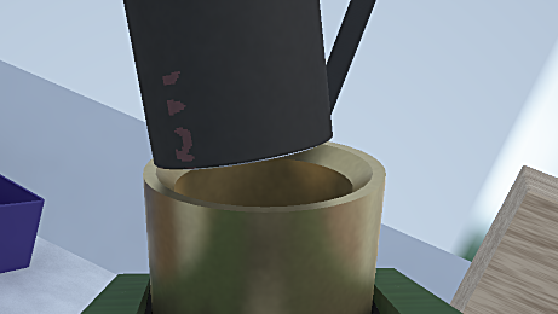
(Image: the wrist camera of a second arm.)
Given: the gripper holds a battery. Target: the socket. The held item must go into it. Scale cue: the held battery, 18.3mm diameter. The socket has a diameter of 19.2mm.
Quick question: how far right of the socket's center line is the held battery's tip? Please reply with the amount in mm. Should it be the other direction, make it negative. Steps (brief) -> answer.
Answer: Tip at [243, 152], socket at [263, 168]
Gap along the axis ≈ 2.4 mm
Pushed straight in, it lands at [243, 175]
Its miss has a component of 20.2 px left
Scale that way ≈ 9.53 px/mm
Offset = 20.2 / 9.53 = 2.1 mm
So: -2.1
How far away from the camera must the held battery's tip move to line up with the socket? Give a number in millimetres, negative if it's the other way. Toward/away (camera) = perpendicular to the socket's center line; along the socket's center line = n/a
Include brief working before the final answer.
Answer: Tip at [243, 152], socket at [263, 168]
Gap along the axis ≈ 2.4 mm
Pushed straight in, it lands at [243, 175]
Its miss has a component of 7.2 px towards the camera
Scale that way ≈ 3.03 px/mm
Offset = 7.2 / 3.03 = 2.4 mm
So: 2.4
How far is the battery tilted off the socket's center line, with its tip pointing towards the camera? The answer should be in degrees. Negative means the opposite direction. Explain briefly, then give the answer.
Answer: If it were straight, the battery would be seen about 73° from end-on
It's seen about 83° from end-on
Its rear end leans 83 - 73 = 10° away from the camera, so its tip points towards the camera
So: 10
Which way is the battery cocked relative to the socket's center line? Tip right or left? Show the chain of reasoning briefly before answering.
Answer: Tip at [243, 152]
10 mm back along its center line: [228, 48]
If it were straight, that would be at [243, 48]
The difference has a component of 15.9 px left
At about 10.42 px/mm, that's 15.9 / 10.42 = 1.5 mm
Its rear end leans asin(1.5 / 10) = 9° that way, so its tip points right
So: Right
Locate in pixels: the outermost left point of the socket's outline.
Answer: [173, 168]
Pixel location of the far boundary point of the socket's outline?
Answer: [262, 142]
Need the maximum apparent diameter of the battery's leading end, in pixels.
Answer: 179 px
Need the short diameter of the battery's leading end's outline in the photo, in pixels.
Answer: 23 px
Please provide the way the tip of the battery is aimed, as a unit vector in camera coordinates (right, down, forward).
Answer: [0.16, 0.92, 0.35]
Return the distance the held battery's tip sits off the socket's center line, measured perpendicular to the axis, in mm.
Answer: 3.2 mm
